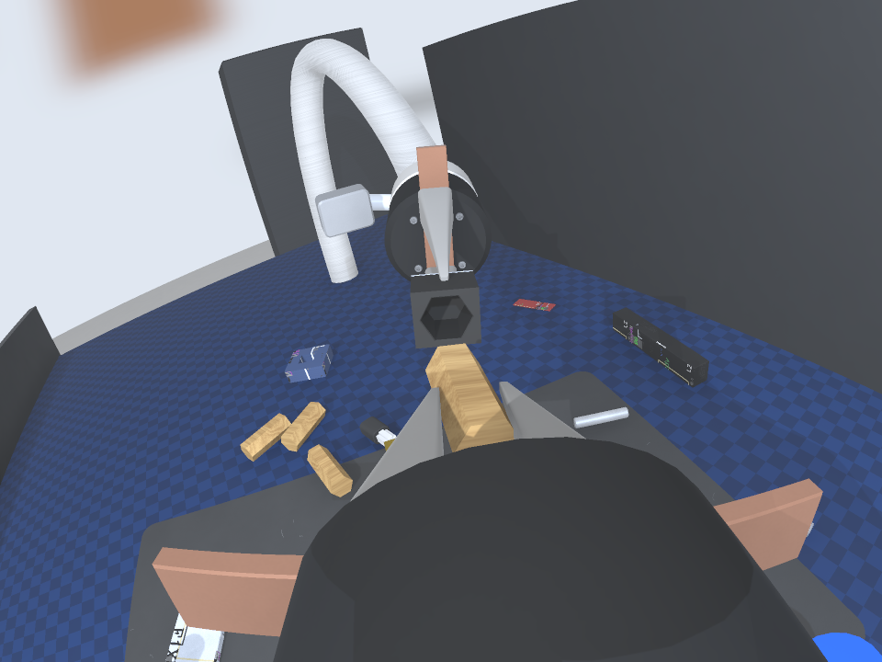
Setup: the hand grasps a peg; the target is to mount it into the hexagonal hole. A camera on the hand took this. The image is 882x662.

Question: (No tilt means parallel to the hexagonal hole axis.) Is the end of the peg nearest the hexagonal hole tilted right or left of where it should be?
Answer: left

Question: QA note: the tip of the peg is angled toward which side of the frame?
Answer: Left

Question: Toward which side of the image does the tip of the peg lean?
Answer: Left

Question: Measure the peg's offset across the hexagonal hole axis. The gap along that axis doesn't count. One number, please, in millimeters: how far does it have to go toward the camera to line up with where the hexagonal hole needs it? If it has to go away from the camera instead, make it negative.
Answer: +2 mm

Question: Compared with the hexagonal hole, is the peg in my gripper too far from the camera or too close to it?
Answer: It's too far from the camera.
